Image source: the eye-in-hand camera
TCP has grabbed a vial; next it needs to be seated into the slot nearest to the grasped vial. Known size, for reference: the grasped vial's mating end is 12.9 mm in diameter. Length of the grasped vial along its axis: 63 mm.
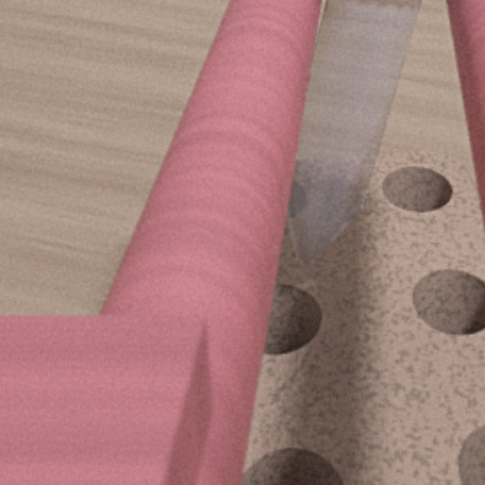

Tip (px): [305, 254]
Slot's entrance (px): [277, 317]
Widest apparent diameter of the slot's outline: 90 px
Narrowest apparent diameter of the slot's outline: 70 px
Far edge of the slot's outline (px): [279, 284]
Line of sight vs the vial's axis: 48°
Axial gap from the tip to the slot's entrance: 9.8 mm
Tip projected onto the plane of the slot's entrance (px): [304, 306]
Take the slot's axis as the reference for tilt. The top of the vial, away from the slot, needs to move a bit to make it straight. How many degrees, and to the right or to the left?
11° to the left
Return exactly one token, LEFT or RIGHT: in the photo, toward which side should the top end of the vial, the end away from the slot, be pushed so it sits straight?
LEFT
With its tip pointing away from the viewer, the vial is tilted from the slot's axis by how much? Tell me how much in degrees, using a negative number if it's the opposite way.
+3
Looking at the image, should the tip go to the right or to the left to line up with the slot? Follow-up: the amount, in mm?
4.1 mm left
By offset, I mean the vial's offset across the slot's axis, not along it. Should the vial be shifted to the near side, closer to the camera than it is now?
Yes
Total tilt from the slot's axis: 11°
